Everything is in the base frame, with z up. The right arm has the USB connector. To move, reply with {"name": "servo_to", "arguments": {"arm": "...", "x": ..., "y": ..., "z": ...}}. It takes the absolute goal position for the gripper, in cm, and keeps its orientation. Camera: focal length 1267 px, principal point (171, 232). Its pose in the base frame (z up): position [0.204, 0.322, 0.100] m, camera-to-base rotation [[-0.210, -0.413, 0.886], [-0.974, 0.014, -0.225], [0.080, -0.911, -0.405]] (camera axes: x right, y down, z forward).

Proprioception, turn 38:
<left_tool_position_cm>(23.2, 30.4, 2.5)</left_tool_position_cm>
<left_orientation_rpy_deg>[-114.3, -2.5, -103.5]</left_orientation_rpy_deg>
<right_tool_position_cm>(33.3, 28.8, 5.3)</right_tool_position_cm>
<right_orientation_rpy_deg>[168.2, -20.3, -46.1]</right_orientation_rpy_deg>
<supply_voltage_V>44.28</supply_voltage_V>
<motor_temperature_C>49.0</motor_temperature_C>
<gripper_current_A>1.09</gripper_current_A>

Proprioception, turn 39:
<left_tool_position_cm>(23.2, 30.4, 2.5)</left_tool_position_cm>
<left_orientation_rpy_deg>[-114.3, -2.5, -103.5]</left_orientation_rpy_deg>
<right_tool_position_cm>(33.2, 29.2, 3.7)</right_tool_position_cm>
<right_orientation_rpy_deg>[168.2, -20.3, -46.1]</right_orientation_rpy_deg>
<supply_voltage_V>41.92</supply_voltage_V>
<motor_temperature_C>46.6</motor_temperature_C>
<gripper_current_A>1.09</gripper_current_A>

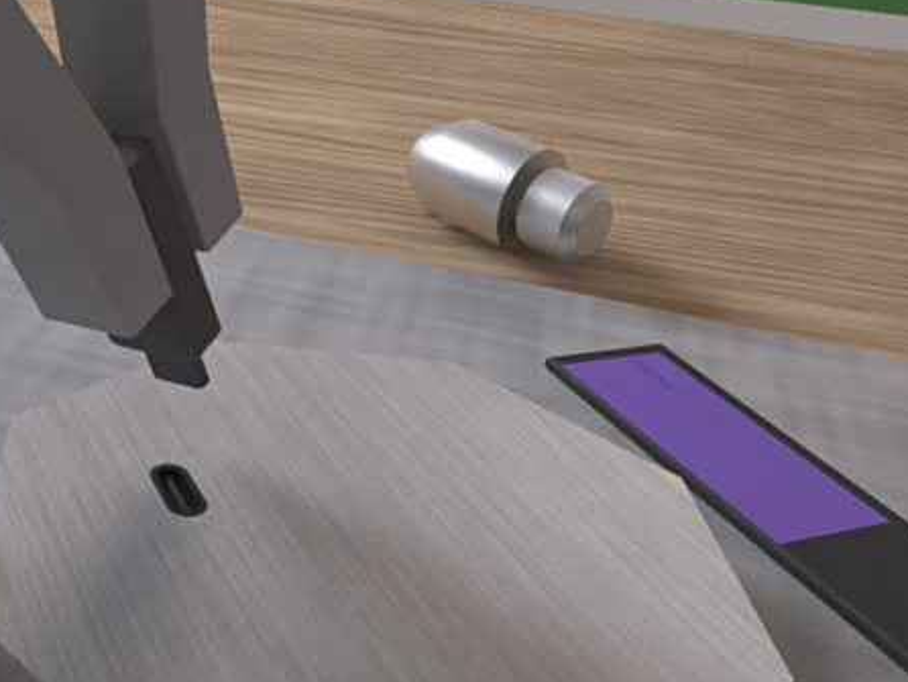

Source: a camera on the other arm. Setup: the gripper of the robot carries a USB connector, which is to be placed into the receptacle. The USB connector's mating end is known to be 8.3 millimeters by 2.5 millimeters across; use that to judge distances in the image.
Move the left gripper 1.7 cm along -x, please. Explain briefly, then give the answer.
Now at (23.2, 30.4, 2.5)
Move by (-1.7, 0.0, 0.0)
x: 23.2 - 1.7 = 21.5
y: 30.4 + 0.0 = 30.4
z: 2.5 + 0.0 = 2.5
Answer: {"name": "servo_to", "arguments": {"arm": "left", "x": 21.5, "y": 30.4, "z": 2.5}}

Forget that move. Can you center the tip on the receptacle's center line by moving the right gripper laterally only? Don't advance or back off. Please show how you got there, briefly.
Now at (33.2, 29.2, 3.7)
Move by (-1.1, 0.2, 0.0)
x: 33.2 - 1.1 = 32.1
y: 29.2 + 0.2 = 29.4
z: 3.7 + 0.0 = 3.7
Answer: {"name": "servo_to", "arguments": {"arm": "right", "x": 32.1, "y": 29.4, "z": 3.7}}
